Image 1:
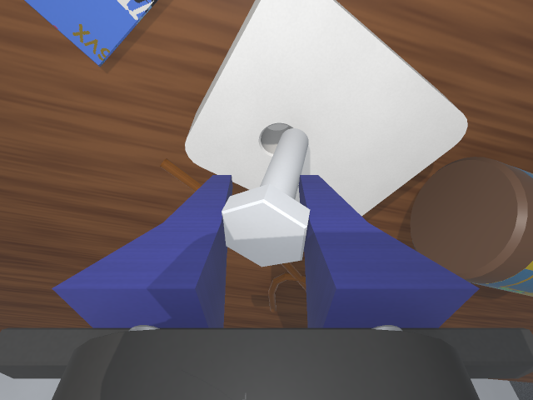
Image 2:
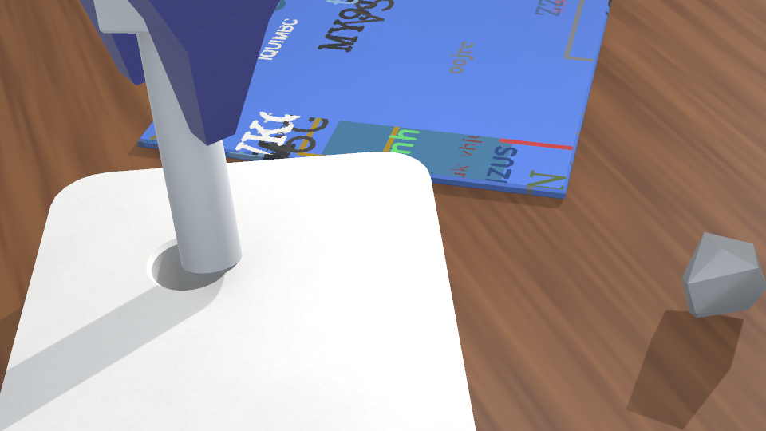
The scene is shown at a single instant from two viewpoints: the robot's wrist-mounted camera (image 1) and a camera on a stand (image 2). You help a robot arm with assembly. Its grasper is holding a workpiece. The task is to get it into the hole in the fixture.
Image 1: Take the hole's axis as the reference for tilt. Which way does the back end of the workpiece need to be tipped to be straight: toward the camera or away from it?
The back end needs to be tipped away from the camera.
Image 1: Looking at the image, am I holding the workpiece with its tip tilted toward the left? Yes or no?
No
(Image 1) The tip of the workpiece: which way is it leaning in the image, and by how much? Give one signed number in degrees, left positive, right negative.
-12°
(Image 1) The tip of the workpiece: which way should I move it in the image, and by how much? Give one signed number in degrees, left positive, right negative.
12°
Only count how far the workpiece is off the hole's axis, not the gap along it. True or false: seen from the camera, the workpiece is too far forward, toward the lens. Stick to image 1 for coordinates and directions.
True
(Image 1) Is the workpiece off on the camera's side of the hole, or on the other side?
the camera's side
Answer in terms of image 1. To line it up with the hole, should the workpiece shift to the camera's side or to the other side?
the other side
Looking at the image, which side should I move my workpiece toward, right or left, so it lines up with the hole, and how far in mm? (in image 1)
Left, 6.3 mm
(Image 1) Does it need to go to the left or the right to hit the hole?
left
